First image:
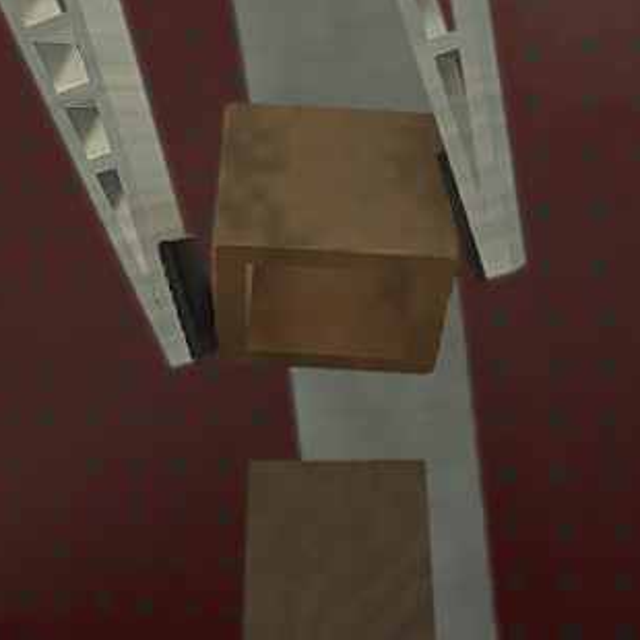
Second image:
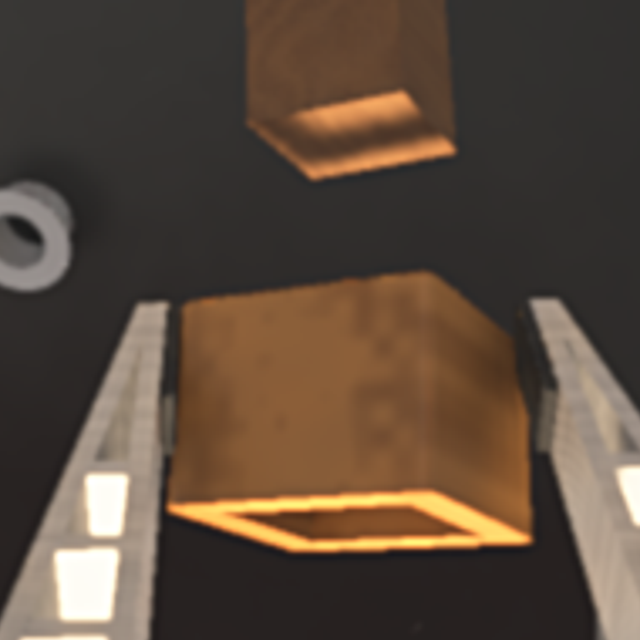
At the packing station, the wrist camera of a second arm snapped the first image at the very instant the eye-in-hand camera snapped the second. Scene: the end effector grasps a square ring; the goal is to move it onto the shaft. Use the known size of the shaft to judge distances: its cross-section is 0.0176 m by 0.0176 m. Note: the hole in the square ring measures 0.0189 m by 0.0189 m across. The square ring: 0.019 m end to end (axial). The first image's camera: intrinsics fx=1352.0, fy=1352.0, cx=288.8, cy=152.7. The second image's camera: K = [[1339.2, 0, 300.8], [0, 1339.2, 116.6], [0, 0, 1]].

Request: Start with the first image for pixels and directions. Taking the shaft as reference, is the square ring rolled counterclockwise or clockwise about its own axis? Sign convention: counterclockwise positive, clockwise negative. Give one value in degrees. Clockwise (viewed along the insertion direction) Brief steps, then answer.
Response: Across its leading end, its midline runs from [213, 307] to [445, 320]
Matched to the shaft, that would run from [214, 310] to [446, 316]
So it's rolled about 3° counterclockwise
=> 3

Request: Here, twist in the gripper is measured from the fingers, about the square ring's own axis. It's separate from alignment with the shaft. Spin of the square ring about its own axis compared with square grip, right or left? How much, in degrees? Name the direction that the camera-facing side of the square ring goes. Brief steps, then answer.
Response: Across its leading end, its midline runs from [213, 307] to [445, 320]
Square in the fingers, that would run from [229, 336] to [437, 289]
So it's rolled about 29° right
=> right, 29°

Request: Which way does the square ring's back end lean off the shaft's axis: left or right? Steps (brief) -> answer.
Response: Leading end at [329, 313]
10 mm back along its center line: [332, 240]
If it were straight, that would be at [328, 243]
The difference has a component of 3.6 px right
At about 8.45 px/mm, that's 3.6 / 8.45 = 0.4 mm
Its back end leans asin(0.4 / 10) = 2° that way, so its leading end points left
=> right

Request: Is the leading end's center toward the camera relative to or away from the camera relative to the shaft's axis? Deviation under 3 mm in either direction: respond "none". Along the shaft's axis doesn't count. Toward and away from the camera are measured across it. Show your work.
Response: The first image: leading end at [329, 313], shaft at [337, 500]
The second image: leading end at [359, 326], shaft at [354, 138]
Let g be the gap along the axis, d the offset away from the first image's camera, and s the offset to the right in the first image
s ≈ -0.6 mm
In the first image it looks 20.6 mm out along the axis: 0.9 g - 0.44 d = 20.6
In the second image it looks 19.0 mm out along the axis: 0.92 g + 0.37 d + 0.14 s = 19.0
Solving: g = 21.7 mm, d = -2.4 mm
=> none

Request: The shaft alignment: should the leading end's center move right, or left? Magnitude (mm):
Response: right, 0.6 mm

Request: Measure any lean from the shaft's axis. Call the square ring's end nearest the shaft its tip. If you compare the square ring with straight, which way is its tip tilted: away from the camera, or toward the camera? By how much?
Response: Away from the camera, 3 degrees

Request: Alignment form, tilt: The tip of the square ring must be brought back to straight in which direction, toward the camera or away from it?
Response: The tip must be brought back 3° toward the camera.
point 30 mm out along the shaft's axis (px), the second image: [366, 412]
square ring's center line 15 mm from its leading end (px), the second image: [356, 476]
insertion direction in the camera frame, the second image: [-0.02, -0.91, 0.41]
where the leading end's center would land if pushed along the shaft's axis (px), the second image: [351, 129]
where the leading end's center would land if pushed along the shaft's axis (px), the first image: [331, 489]

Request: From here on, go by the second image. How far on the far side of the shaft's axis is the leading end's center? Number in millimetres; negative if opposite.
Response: -2.5

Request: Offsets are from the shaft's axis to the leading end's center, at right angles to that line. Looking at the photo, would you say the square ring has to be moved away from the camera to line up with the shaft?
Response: Yes
